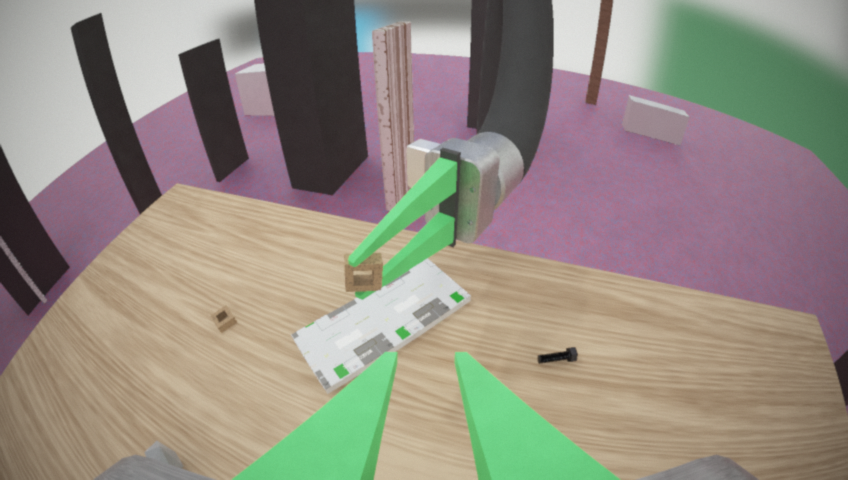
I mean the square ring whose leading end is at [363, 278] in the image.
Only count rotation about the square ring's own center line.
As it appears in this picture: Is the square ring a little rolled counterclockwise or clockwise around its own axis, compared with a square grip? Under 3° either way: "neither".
clockwise
